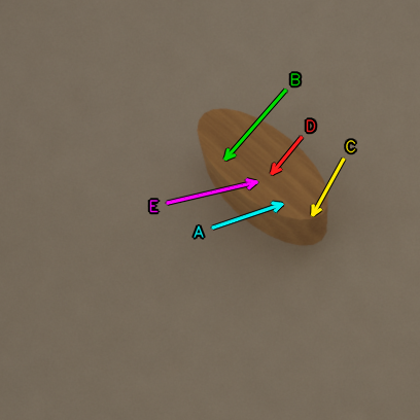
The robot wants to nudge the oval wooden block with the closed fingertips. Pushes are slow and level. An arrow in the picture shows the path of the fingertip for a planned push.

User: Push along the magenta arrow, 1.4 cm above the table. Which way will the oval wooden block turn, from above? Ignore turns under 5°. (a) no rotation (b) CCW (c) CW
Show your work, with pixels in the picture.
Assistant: The push goes from (167, 202) to (256, 182).
In the picture, it goes mostly right.
The center of mass is at (262, 176).
The push's line passes through the center of mass.
Pushing right, through the center of mass, slides it with almost no turn.
Answer: a
